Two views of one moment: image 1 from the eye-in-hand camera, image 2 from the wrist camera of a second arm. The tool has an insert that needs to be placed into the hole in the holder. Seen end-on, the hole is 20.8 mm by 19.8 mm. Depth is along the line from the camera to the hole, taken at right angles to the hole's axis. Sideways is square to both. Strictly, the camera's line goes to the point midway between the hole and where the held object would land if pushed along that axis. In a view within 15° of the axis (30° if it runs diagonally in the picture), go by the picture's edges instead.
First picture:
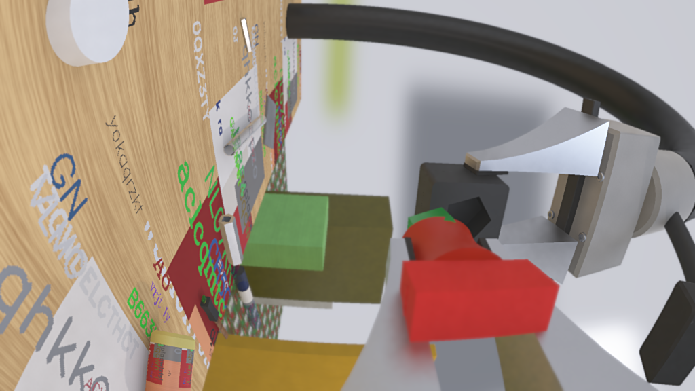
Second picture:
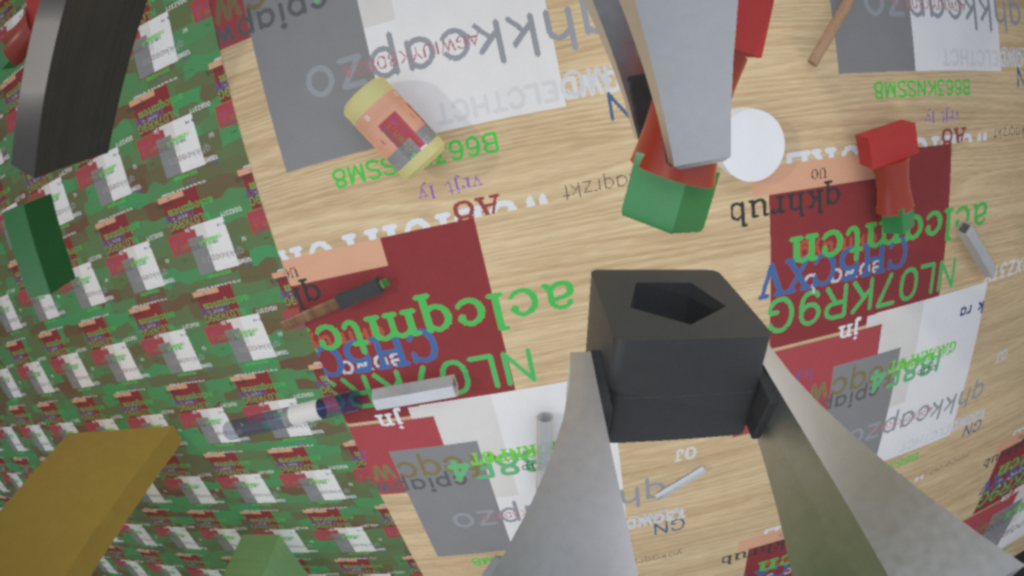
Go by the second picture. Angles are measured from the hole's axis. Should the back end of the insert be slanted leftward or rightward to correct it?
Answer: It should be slanted leftward.
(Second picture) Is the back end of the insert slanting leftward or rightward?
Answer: It slants rightward.
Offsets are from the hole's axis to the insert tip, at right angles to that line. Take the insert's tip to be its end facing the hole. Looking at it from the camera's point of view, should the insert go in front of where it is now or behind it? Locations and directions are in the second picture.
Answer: front
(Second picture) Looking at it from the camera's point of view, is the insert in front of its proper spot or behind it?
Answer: behind
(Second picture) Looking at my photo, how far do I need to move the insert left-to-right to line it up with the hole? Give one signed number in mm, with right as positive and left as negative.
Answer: +5.6 mm
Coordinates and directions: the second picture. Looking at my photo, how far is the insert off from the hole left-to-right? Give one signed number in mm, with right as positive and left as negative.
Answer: -5.6 mm
